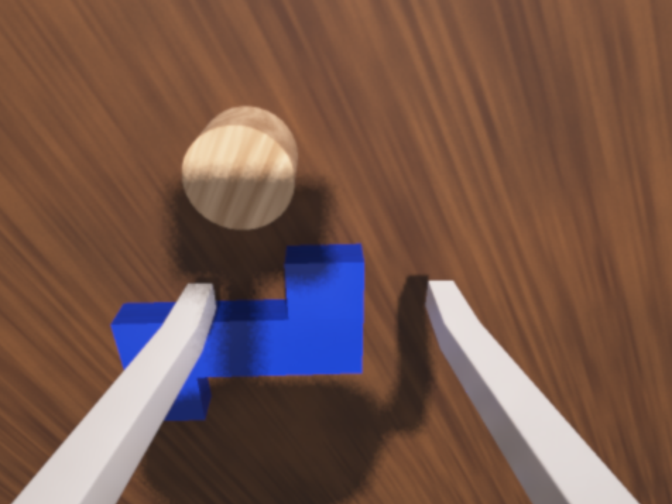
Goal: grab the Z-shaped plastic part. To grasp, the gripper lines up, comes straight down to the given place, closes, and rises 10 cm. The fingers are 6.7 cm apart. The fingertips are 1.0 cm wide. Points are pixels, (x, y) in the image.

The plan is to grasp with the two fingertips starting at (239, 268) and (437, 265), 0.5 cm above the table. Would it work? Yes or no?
Yes
